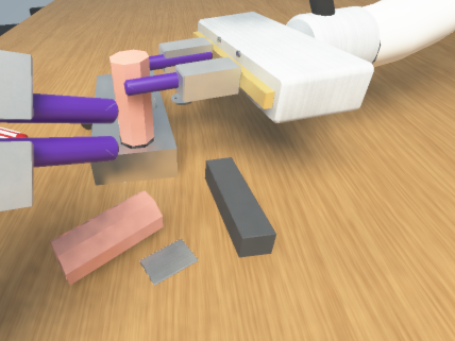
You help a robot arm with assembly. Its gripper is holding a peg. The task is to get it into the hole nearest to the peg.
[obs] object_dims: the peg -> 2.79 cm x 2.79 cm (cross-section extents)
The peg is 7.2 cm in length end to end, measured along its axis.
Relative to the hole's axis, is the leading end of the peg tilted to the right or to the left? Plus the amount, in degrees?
0°
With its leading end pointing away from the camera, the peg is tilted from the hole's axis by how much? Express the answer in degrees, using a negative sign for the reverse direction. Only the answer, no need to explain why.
0
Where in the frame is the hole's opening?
[137, 137]
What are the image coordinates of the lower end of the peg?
[136, 135]
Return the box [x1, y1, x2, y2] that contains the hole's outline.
[120, 128, 153, 147]
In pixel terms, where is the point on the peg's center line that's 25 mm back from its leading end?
[134, 111]
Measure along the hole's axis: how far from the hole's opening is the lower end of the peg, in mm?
2 mm
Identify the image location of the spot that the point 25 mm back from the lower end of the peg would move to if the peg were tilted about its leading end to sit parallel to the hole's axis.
[134, 111]
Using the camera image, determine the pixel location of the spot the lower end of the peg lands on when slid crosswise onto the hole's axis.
[136, 135]
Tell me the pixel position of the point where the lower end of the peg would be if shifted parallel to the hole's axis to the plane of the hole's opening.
[137, 137]
